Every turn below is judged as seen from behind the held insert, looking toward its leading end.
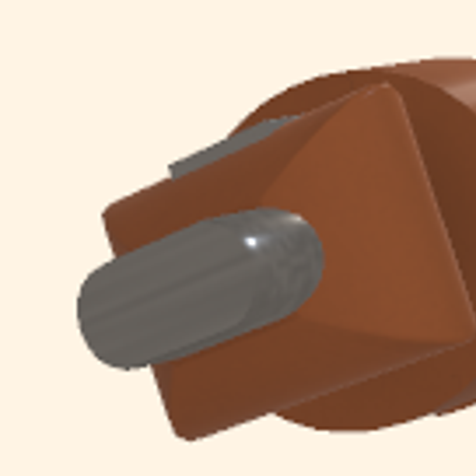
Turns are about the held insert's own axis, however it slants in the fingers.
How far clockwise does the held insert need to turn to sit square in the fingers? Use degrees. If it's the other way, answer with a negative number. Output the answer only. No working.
-12
